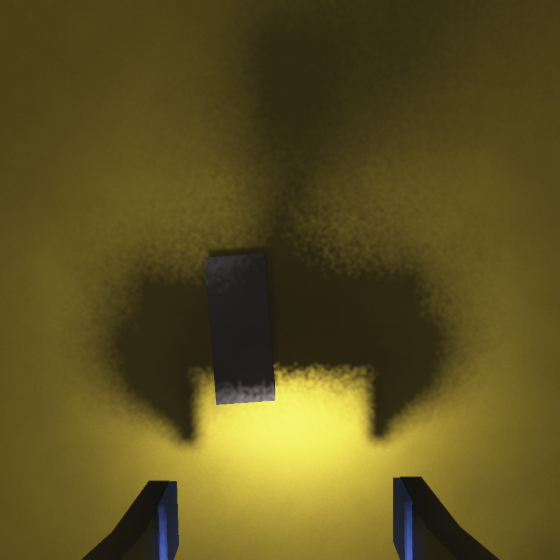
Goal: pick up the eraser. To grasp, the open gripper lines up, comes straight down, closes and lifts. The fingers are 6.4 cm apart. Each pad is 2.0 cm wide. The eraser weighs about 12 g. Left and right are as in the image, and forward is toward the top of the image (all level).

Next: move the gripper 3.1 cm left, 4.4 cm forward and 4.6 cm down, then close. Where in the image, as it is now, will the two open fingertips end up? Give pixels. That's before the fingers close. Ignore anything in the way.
[120, 338] and [286, 335]

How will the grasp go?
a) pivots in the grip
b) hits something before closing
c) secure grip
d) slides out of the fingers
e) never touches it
c
